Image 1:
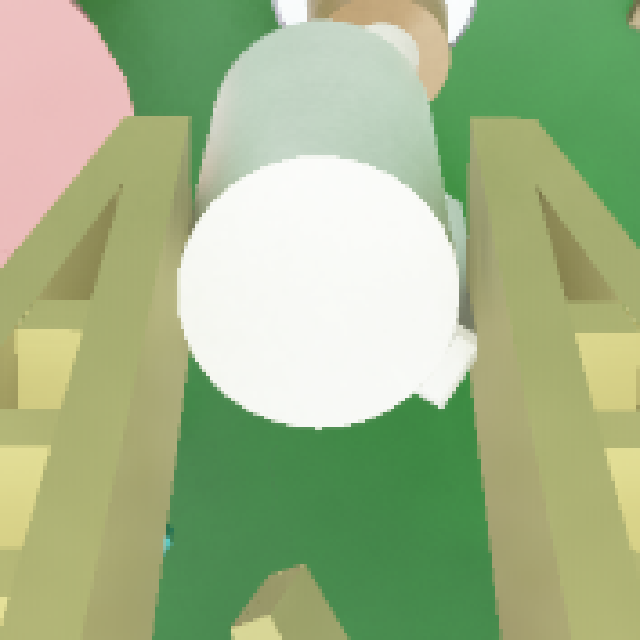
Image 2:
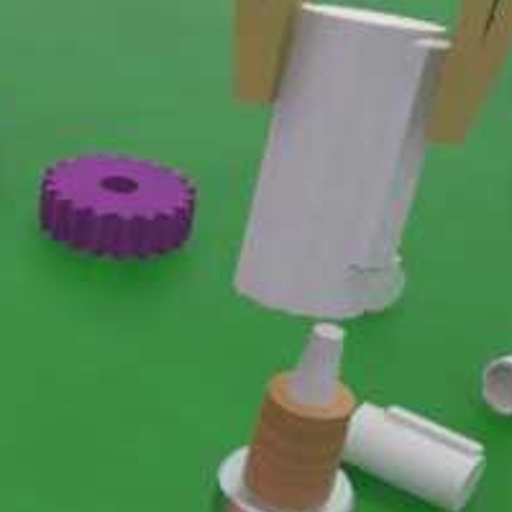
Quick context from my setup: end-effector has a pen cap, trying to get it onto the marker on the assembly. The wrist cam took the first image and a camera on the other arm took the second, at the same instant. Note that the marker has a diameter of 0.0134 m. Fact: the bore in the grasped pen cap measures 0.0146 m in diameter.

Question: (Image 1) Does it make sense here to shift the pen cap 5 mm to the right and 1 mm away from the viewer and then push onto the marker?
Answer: No. Swing the pen cap's tail end 11° away from the viewer, pivoting on its leading end. Then make that move, and slide it straight on.
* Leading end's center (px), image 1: (322, 125)
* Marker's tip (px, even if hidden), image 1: (384, 114)
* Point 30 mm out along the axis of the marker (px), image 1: (400, 324)
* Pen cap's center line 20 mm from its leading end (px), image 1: (320, 209)
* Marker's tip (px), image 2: (329, 331)
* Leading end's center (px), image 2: (298, 296)
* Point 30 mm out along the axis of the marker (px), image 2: (389, 113)
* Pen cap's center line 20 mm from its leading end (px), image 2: (338, 147)
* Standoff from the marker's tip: 3 mm
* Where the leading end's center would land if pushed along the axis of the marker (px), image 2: (292, 318)
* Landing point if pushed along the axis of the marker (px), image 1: (322, 106)

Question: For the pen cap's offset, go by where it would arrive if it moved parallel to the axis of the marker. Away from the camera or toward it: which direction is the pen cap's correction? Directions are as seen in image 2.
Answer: Toward the camera.

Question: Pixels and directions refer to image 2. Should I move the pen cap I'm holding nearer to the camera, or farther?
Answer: I should move it nearer.
